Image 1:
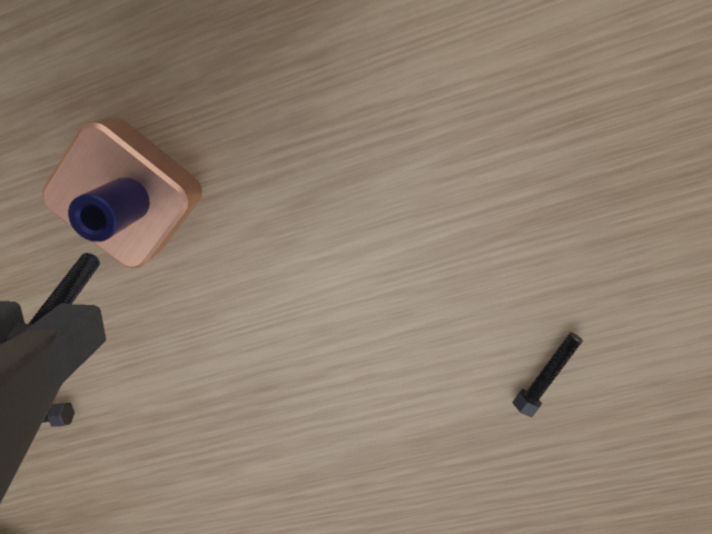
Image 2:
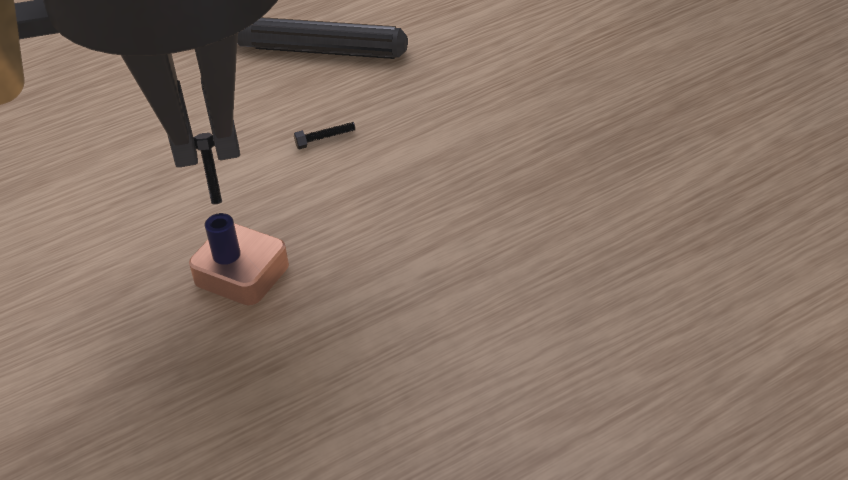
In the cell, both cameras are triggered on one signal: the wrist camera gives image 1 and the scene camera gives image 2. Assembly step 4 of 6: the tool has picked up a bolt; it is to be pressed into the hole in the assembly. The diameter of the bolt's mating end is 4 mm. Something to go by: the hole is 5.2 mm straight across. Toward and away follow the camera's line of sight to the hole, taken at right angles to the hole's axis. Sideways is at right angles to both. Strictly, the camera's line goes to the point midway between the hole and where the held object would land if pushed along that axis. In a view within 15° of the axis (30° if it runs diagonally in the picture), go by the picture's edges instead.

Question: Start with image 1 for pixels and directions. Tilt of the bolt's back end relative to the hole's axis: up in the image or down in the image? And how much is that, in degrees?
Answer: down, 14.8 degrees
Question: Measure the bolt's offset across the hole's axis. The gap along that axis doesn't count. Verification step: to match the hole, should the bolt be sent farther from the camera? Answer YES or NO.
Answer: NO
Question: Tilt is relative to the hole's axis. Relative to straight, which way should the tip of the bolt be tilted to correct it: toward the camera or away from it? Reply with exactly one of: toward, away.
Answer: away
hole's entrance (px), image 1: [91, 219]
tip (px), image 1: [90, 259]
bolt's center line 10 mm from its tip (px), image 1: [65, 293]
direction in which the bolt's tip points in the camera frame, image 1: [0.08, -0.63, 0.77]
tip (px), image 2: [216, 202]
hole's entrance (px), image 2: [218, 222]
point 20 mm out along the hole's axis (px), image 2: [208, 177]
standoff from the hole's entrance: 2.2 mm
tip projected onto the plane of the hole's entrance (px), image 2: [217, 207]
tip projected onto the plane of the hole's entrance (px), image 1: [96, 256]
